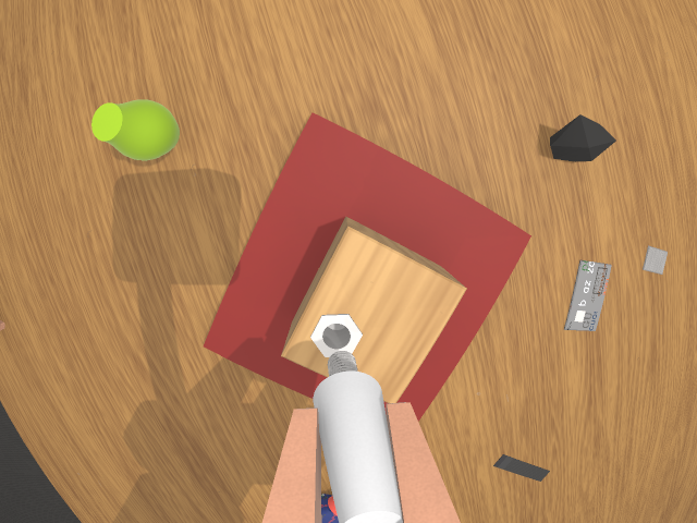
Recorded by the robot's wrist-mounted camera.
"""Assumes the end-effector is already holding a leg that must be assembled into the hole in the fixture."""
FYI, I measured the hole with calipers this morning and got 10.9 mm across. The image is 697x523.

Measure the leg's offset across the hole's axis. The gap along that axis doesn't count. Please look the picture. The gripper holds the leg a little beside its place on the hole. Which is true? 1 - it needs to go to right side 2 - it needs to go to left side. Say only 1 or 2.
2

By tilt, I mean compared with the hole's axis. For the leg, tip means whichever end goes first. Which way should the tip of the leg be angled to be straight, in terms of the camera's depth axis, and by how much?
Away from the camera, 8°

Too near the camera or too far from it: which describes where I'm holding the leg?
Too far from it.

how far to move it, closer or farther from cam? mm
closer, 2.0 mm

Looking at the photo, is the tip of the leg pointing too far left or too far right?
It's pointing too far left.
